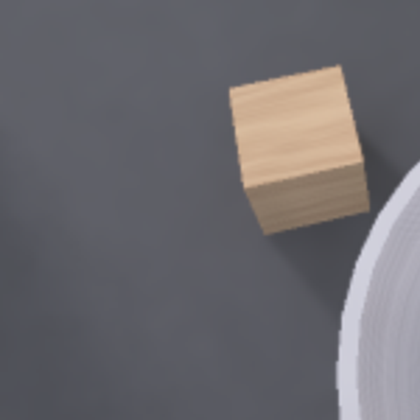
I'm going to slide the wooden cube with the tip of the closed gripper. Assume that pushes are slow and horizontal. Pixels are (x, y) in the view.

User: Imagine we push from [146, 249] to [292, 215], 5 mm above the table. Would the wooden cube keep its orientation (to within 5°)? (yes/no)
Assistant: no
